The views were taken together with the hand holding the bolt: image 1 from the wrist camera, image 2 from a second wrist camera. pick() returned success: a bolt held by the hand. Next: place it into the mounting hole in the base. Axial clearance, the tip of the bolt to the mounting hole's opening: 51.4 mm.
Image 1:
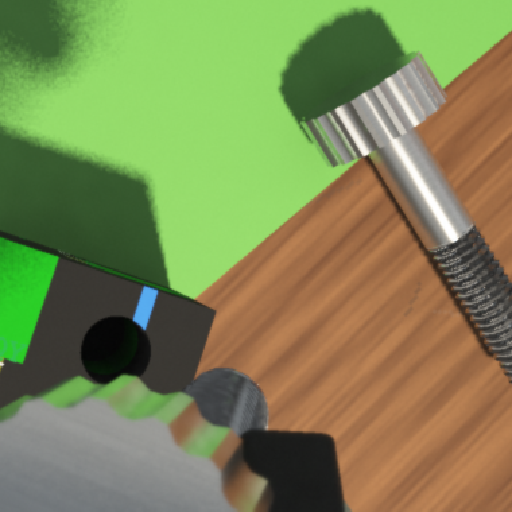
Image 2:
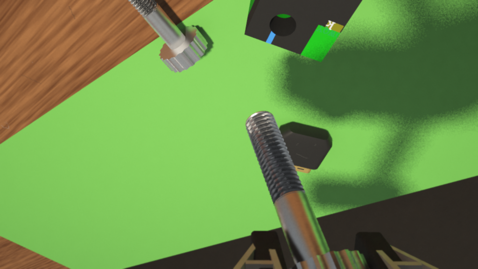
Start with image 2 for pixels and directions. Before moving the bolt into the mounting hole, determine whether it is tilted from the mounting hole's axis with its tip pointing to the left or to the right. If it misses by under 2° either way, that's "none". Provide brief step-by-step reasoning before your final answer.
Tip at (259, 120)
30 mm back along its center line: (289, 197)
If it were straight, that would be at (249, 199)
The difference has a component of 38.9 px to the right
At about 3.54 px/mm, that's 38.9 / 3.54 = 11.0 mm
Its rear end leans asin(11.0 / 30) = 22° that way, so its tip points to the left
=> left
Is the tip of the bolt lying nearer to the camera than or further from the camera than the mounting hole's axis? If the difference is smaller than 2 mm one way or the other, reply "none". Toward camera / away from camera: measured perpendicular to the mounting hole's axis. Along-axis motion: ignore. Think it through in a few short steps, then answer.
Tip at (259, 120), mounting hole at (282, 25)
Gap along the axis ≈ 51.4 mm
Pushed straight in, it lands at (270, 25)
Its miss has a component of 1.0 px further from the camera
Scale that way ≈ 2.09 px/mm
Offset = 1.0 / 2.09 = 0.5 mm
=> none
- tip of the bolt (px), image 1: (225, 412)
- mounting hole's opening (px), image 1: (115, 351)
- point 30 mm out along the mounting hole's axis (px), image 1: (149, 384)
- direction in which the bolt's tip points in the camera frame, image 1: [0.24, 0.04, 0.97]
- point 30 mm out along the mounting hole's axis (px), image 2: (278, 76)
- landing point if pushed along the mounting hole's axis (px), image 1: (148, 348)
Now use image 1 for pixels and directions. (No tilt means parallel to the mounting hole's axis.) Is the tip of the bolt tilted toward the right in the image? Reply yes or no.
yes
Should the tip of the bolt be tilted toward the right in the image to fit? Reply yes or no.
no
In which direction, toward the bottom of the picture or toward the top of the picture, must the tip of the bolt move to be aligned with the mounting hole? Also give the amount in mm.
0.4 mm down
